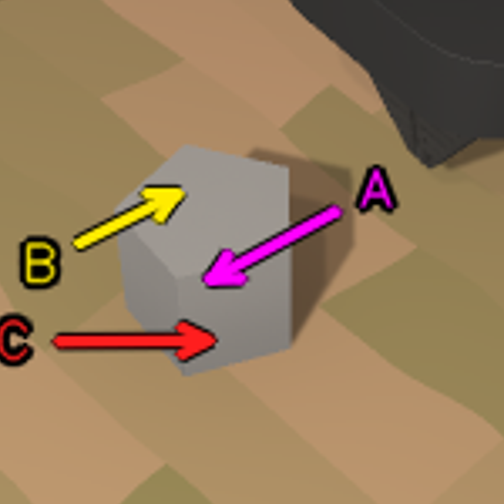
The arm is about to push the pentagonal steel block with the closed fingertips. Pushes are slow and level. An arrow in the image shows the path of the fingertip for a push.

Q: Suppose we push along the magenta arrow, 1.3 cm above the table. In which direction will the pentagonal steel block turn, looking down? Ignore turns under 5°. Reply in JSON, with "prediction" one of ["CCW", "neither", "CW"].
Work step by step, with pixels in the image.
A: The push goes from (335, 211) to (210, 279).
In the image, it goes mostly left.
The center of mass is at (213, 259). Projected to the push's height, it's at (214, 276).
The push's line passes through the center of mass.
Pushing left, through the center of mass, slides it with almost no turn.
Answer: {"prediction": "neither"}
